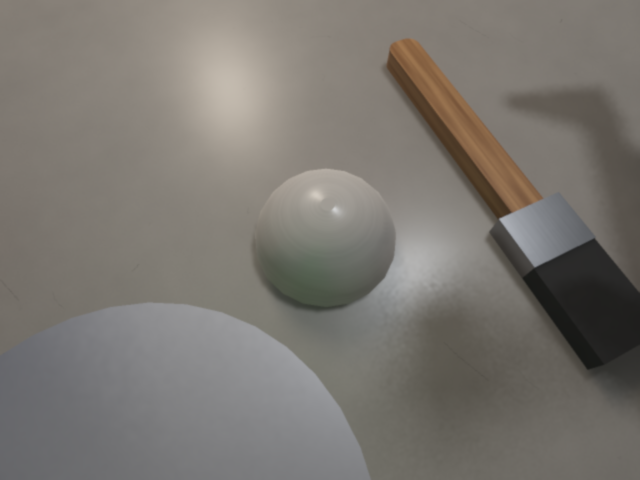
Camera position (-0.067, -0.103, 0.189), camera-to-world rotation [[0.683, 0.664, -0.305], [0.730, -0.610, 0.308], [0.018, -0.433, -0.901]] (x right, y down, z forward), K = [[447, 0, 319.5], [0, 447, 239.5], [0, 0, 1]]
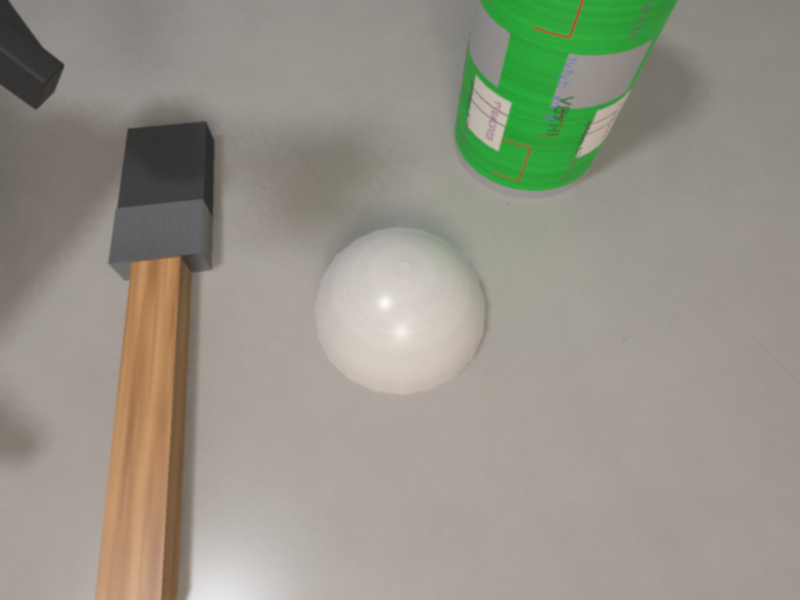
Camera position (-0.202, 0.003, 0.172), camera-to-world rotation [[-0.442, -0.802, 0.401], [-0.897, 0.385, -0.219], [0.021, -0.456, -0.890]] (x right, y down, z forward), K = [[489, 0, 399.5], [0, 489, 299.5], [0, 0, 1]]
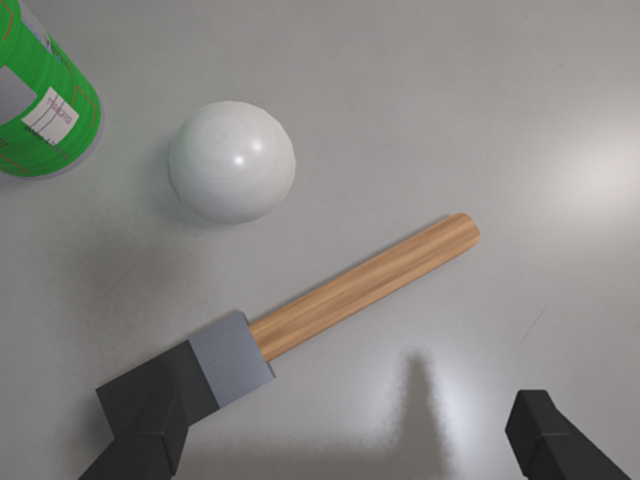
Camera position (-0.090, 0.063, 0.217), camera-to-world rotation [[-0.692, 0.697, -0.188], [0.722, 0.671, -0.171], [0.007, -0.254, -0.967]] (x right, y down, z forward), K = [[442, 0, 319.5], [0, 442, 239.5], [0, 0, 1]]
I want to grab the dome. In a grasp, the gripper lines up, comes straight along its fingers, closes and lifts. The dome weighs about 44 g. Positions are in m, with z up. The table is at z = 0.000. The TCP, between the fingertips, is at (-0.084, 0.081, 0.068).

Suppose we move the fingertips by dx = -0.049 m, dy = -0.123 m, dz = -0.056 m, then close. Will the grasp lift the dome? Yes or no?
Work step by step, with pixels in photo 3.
Open fingertips: (125, 143) and (328, 144)
Their height above the table: 0.012 m
Way in: clear.
The fingers overlap it by 0.028 m from their tips.
Width at the pads: 0.063 m
Once gripped, the pads press on it about 15° from head-on.
Weight: about 44 g
Center of mass: (229, 155)
The pads can hold that.
Answer: Yes
